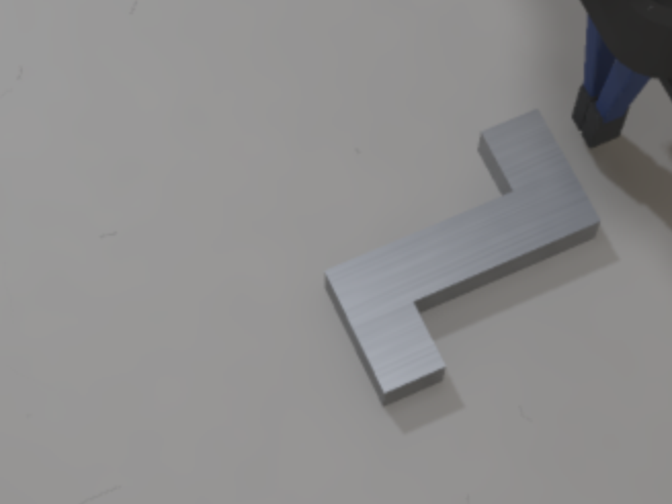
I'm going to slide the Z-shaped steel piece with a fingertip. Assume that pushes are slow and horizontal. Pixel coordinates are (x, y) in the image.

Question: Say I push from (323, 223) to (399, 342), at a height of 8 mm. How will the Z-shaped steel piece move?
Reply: It slides, and turns counterclockwise by about 35° (seen from above).
